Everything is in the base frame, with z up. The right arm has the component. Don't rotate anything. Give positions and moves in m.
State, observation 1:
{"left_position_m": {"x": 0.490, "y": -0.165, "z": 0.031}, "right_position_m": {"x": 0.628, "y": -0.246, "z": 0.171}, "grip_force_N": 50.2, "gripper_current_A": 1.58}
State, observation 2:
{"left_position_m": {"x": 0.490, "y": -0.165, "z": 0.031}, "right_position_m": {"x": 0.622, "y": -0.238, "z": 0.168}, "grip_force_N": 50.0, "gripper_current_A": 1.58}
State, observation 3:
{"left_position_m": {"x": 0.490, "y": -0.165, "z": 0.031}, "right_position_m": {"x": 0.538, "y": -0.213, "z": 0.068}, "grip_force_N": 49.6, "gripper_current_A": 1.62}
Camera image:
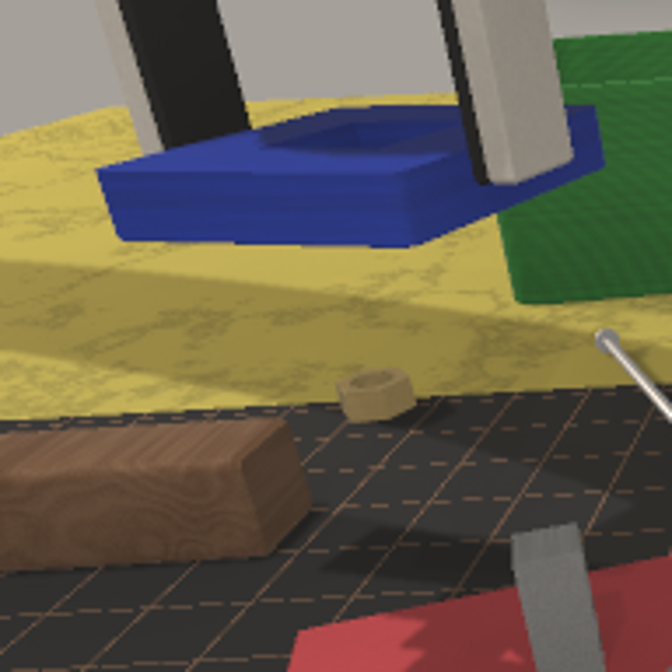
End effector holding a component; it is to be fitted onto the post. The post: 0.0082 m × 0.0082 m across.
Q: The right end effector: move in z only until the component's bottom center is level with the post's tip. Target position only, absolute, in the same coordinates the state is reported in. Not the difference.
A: {"x": 0.538, "y": -0.213, "z": 0.022}

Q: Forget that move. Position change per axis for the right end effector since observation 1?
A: {"x": -0.090, "y": 0.033, "z": -0.103}

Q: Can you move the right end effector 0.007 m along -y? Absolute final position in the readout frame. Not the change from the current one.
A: {"x": 0.538, "y": -0.220, "z": 0.068}
